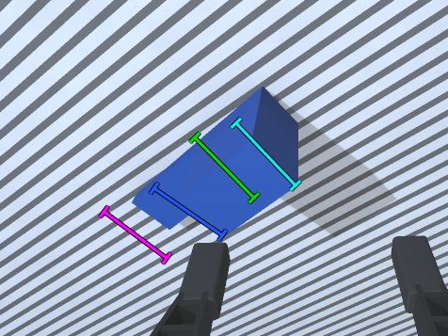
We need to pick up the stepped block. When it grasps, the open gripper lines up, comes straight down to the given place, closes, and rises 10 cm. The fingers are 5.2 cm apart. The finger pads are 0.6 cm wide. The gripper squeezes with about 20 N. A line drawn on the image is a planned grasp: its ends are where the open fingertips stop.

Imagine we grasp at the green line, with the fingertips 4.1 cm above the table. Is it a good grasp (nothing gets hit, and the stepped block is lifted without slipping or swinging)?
Yes.
